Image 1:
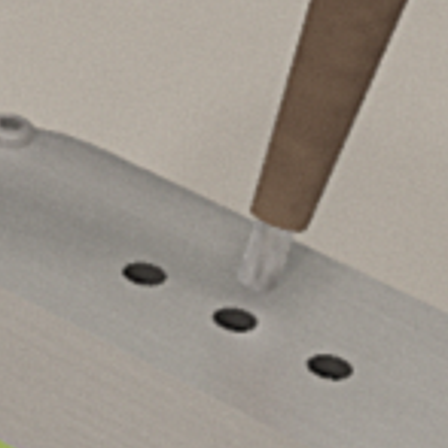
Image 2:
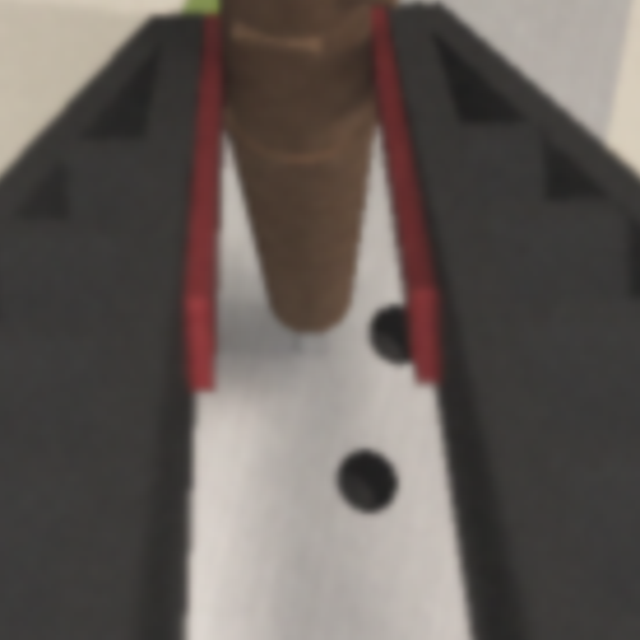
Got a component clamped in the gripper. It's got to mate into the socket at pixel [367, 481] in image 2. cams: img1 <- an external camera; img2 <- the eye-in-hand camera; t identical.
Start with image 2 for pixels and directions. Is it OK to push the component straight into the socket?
Not yet. Tilt the component's back end 13 degrees right and 6 degrees toward the bottom of the picture, pivoting on its tip. Move the component 3.5 mm right and 9.9 mm toward the bottom of the picture. Then guide it straight in.
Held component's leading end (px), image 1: (255,282)
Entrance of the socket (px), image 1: (144,274)
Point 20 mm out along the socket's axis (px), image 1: (173,95)
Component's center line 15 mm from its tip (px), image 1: (306,142)
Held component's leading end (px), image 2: (311,332)
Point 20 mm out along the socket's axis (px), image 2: (445,408)
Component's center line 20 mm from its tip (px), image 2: (305,213)
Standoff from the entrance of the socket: 0.6 mm
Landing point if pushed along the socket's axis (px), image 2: (310,334)
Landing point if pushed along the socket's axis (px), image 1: (254,288)
